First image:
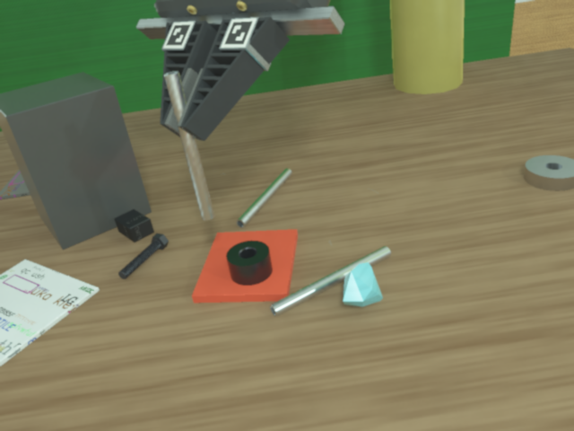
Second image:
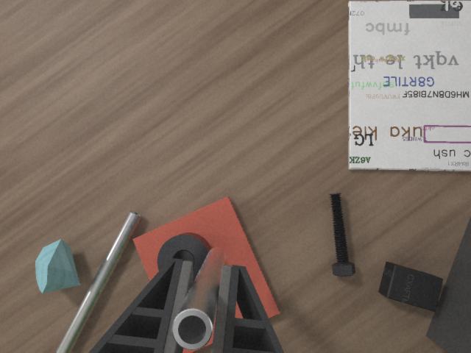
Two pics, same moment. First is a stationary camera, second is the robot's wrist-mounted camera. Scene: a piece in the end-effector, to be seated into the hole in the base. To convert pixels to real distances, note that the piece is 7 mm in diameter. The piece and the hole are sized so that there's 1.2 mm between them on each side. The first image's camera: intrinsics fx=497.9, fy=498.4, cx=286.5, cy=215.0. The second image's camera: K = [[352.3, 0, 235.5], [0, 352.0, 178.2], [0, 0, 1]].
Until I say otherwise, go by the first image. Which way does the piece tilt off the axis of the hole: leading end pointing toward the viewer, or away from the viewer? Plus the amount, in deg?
2° toward
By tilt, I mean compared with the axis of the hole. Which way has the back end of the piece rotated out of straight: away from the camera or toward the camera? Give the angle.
Away from the camera, 2°
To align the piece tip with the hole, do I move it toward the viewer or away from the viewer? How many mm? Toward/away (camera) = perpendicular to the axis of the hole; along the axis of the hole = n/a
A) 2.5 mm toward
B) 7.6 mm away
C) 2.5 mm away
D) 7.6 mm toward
D
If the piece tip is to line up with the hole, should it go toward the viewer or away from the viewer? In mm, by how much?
7.6 mm toward
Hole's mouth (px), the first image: (247, 252)
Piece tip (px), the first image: (208, 217)
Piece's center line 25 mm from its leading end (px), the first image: (197, 174)
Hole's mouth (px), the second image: (183, 261)
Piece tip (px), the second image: (216, 256)
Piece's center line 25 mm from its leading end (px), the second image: (212, 269)
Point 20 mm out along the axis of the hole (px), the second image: (173, 269)
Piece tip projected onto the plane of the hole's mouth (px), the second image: (221, 248)
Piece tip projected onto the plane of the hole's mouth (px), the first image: (216, 251)
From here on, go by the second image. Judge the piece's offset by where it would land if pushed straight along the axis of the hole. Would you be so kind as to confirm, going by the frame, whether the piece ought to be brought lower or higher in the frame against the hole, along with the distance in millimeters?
Lower, 5.7 mm
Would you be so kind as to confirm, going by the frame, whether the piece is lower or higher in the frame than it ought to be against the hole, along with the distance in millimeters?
Higher, 5.7 mm
